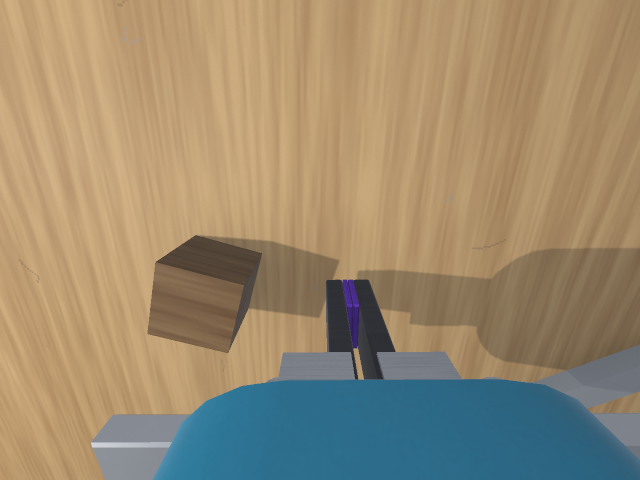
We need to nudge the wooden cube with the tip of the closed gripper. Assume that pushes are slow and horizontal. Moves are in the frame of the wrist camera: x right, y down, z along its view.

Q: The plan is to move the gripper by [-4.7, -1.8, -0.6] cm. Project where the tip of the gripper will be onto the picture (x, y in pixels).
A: [221, 253]

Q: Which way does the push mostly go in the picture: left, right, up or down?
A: left

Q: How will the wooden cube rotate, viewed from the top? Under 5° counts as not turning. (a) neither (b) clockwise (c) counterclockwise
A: c
